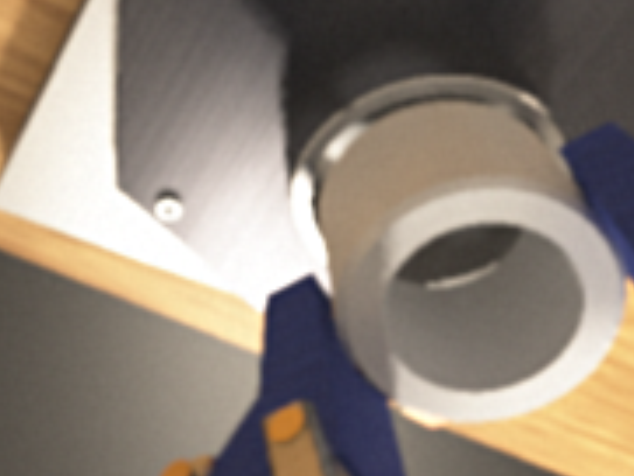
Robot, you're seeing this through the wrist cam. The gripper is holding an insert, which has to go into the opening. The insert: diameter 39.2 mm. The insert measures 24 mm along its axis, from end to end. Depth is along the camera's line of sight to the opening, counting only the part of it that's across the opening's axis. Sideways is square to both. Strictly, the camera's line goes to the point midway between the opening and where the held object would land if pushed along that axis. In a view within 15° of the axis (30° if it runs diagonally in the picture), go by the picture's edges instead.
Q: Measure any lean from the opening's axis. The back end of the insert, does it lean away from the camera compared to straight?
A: No
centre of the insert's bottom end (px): (440, 213)
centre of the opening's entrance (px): (431, 195)
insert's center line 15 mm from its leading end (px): (466, 271)
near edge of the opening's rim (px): (398, 101)
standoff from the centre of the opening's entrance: 4.5 mm
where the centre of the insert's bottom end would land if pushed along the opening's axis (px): (434, 194)
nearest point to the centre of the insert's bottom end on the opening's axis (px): (437, 214)
